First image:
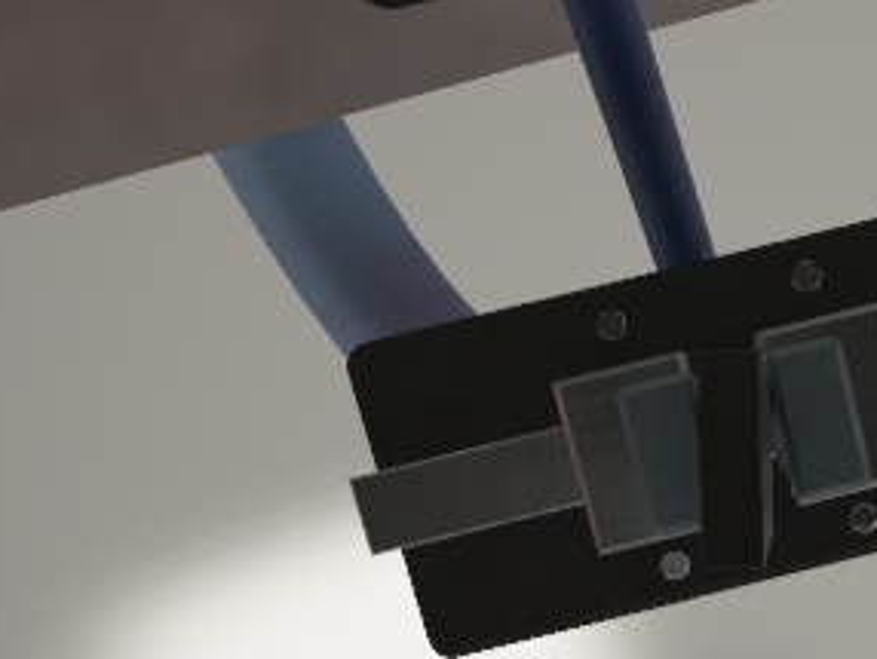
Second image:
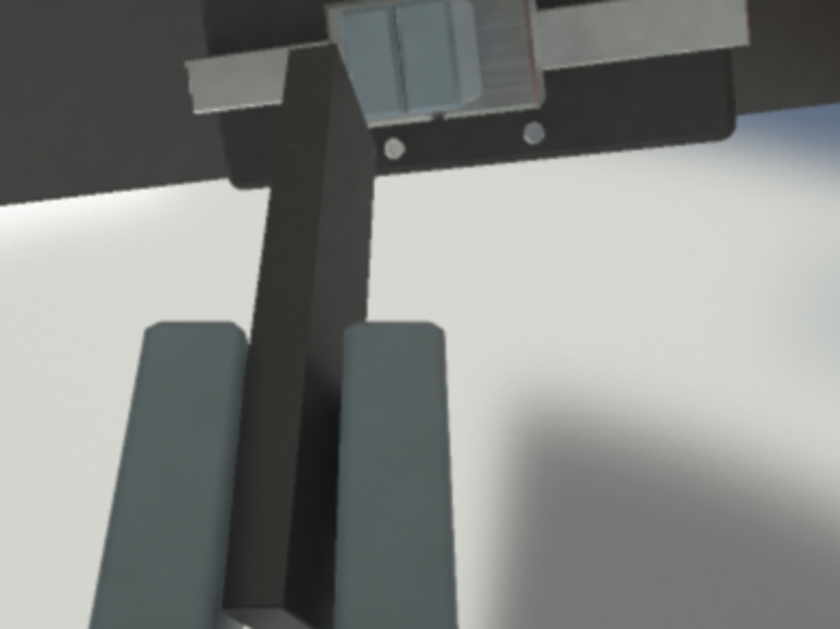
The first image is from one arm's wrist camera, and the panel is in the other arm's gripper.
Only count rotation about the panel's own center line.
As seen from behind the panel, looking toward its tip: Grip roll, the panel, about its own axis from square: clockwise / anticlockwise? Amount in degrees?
anticlockwise, 13°
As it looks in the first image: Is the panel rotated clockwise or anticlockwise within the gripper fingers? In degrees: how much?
clockwise, 13°
